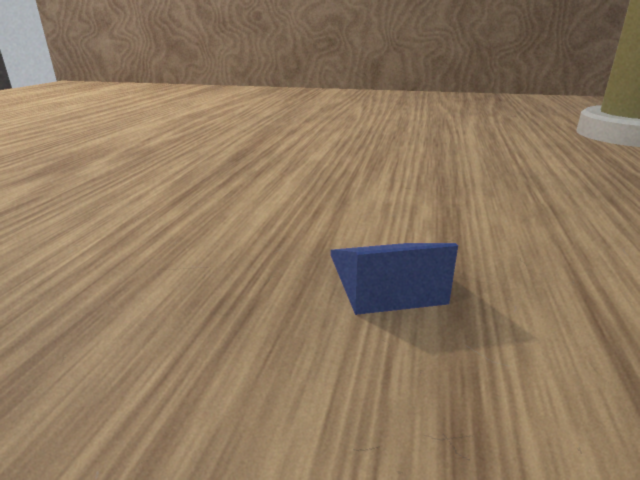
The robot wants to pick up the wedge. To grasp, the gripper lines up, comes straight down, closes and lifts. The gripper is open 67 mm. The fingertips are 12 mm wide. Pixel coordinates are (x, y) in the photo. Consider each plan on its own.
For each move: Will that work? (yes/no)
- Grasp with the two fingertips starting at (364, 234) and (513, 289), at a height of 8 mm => no
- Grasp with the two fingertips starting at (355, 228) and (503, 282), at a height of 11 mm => no
